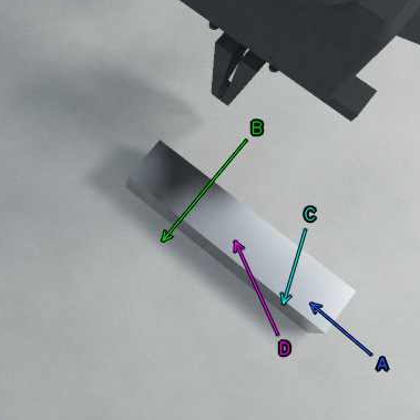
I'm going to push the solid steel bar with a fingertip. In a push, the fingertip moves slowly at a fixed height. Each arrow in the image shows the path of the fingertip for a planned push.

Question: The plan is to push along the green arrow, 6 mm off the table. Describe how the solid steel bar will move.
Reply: It slides, and turns counterclockwise by about 35° (seen from above).
